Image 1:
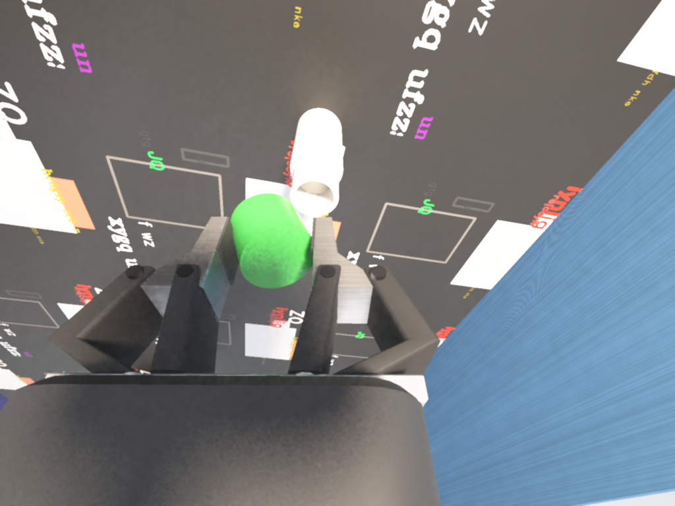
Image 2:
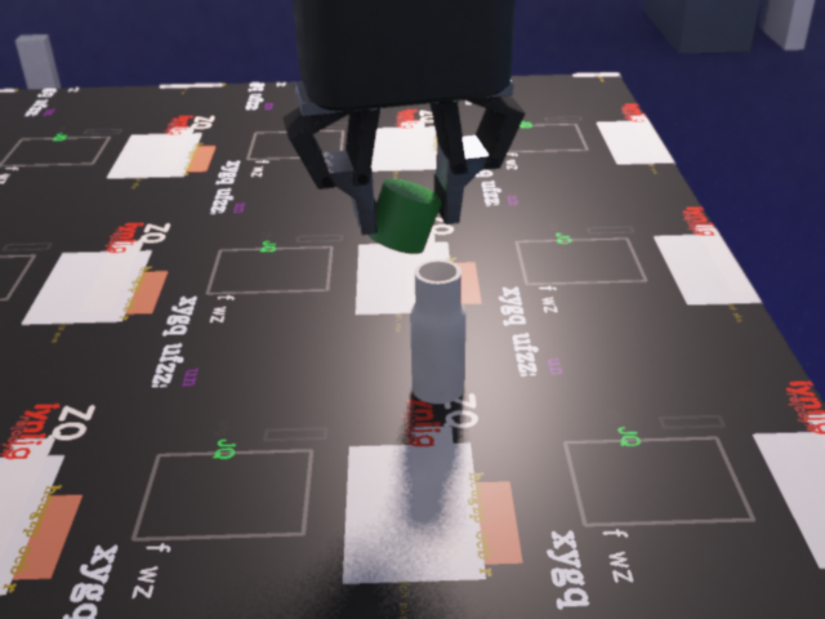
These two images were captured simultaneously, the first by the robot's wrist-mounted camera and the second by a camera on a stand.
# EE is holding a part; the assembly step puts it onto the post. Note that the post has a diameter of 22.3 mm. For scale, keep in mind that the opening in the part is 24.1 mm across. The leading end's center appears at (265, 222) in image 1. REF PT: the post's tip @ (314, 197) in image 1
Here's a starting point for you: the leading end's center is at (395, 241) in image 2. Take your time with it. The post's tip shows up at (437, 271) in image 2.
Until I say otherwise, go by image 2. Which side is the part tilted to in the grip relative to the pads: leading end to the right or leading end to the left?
left

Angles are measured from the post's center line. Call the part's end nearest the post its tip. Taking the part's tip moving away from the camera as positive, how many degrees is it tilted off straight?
-11°

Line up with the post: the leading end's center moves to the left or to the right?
right

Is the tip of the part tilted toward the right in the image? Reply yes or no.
no

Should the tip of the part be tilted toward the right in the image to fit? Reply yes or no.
yes

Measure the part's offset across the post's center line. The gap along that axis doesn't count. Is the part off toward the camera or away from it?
toward

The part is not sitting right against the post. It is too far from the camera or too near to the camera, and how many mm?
Too near to the camera, by 3.5 mm.
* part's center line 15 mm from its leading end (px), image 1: (273, 243)
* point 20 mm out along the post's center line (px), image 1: (312, 226)
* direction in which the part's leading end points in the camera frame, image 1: [-0.37, -0.59, 0.72]
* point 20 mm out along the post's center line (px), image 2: (437, 234)
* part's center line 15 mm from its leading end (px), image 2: (406, 211)
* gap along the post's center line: 18.6 mm
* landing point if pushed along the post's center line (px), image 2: (396, 275)
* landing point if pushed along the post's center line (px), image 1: (271, 196)

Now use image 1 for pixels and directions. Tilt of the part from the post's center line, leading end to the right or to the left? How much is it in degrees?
20 degrees left

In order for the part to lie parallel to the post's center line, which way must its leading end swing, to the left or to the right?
right
